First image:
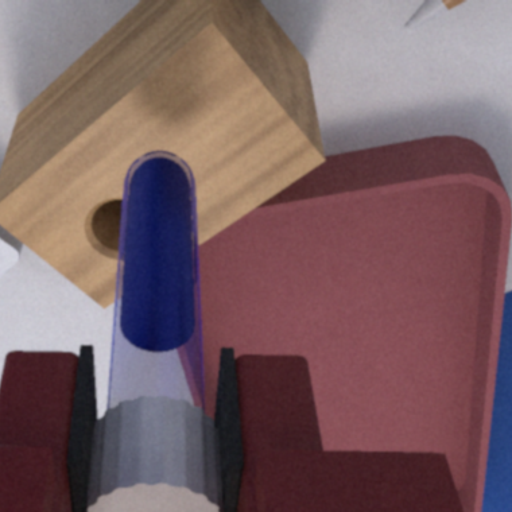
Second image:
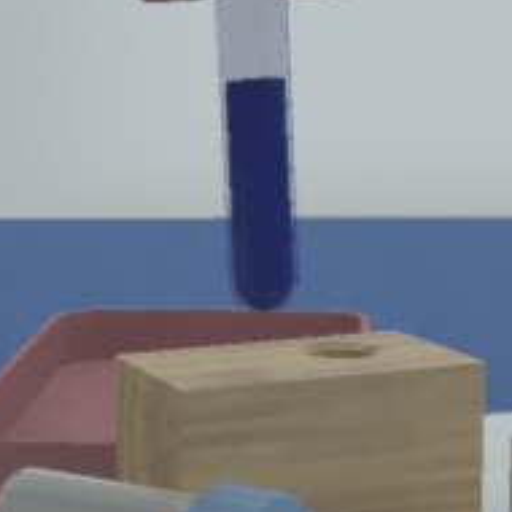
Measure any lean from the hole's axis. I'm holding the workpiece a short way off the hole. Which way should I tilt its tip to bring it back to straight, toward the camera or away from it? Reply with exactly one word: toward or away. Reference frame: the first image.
toward
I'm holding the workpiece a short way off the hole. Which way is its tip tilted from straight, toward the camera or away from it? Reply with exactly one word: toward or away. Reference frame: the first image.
away
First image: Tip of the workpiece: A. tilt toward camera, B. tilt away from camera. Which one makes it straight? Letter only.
A
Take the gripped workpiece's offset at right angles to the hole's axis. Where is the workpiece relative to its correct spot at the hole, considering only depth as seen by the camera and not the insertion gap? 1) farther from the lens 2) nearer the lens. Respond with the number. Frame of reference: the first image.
2
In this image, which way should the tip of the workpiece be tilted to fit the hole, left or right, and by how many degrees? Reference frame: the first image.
Right, 2 degrees
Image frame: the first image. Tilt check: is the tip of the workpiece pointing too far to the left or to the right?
left
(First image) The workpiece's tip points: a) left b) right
a
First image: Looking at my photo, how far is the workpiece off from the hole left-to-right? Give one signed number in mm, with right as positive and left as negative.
+6.4 mm
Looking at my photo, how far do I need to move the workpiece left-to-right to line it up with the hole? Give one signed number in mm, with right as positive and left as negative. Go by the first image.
-6.4 mm
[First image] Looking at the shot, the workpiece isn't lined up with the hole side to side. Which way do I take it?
Left
